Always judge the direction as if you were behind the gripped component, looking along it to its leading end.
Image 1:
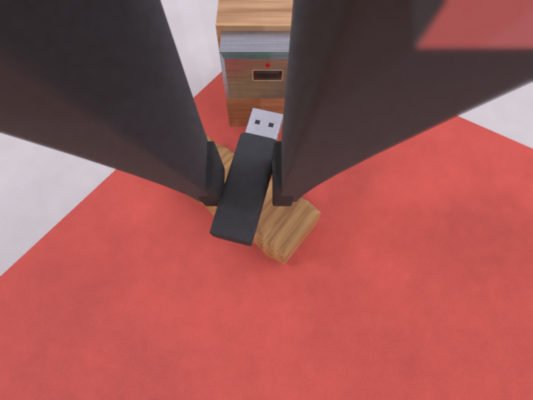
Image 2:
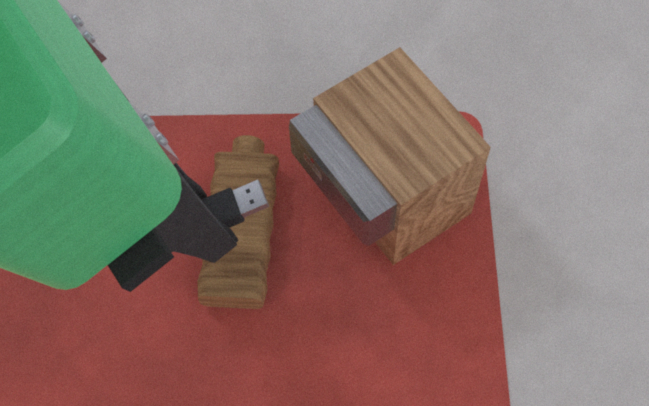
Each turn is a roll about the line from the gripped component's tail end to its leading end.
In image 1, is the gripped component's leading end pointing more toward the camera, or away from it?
away
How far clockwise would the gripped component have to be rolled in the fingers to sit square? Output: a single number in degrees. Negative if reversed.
2
